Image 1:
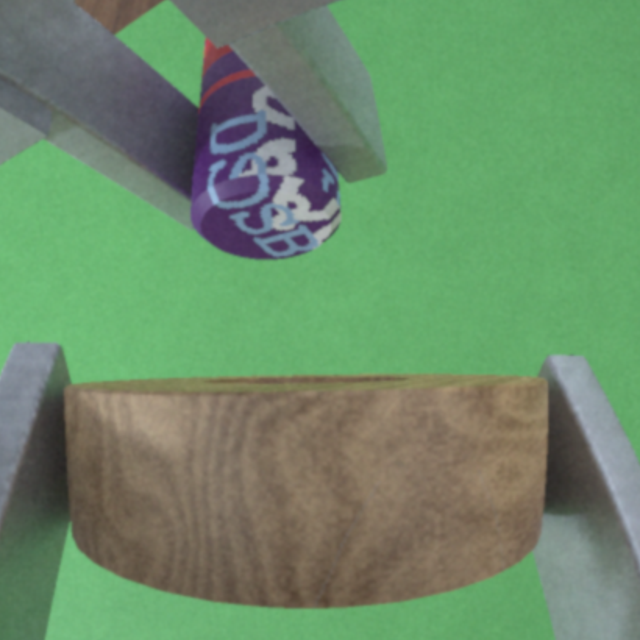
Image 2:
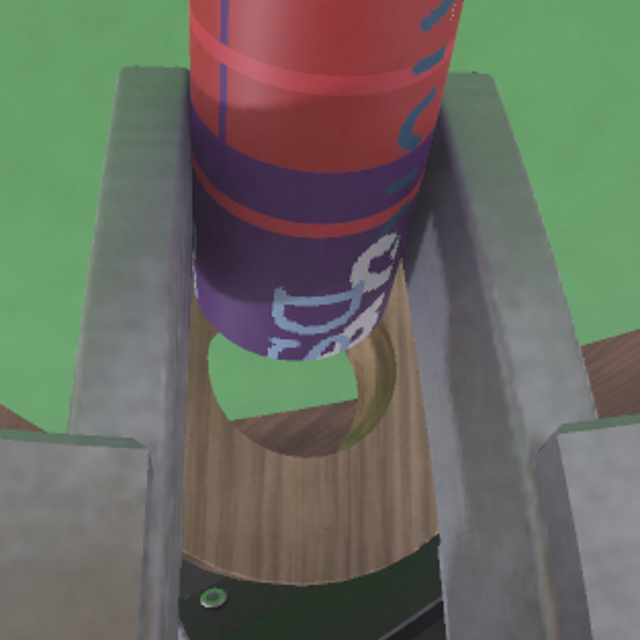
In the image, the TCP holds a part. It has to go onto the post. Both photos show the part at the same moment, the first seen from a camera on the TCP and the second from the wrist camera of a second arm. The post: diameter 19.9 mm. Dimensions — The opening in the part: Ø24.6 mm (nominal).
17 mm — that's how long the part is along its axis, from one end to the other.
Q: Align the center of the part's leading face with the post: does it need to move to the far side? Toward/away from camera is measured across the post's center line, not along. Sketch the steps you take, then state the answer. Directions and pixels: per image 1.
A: Image 1: leading end at x=306, y=379, post at x=265, y=228
Image 2: leading end at x=305, y=362, post at x=291, y=286
Let g be the gap along the axis, d the offset away from image 1's camera, and s the offset to the right in image 1
s ≈ 4.9 mm
In image 1 it looks 17.8 mm out along the axis: 0.85 g + 0.53 d - 0.02 s = 17.8
In image 2 it looks 9.3 mm out along the axis: 0.62 g - 0.64 d - 0.46 s = 9.3
Solving: g = 20.1 mm, d = 1.5 mm
Final answer: no
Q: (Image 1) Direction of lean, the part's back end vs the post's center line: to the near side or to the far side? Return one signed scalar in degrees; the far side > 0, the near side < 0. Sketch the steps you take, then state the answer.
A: If it were straight, the part would be seen about 73° from end-on
It's seen about 92° from end-on
Its back end leans 92 - 73 = 19° to the far side, so its leading end points to the near side
Final answer: 19
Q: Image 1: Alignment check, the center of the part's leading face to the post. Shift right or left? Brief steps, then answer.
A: Leading end at x=306, y=379, post at x=265, y=228
Gap along the axis ≈ 20.1 mm
Pushed straight on, it lands at x=302, y=234
Its miss has a component of 37.0 px right
Scale that way ≈ 7.58 px/mm
Offset = 37.0 / 7.58 = 4.9 mm
Final answer: left
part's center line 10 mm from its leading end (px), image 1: x=306, y=462
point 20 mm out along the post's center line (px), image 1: x=265, y=374
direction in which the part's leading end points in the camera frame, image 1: [-0.02, -1.00, -0.02]
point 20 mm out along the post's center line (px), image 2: x=277, y=385
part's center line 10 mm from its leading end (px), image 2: x=287, y=380
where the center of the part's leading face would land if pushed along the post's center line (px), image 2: x=323, y=260
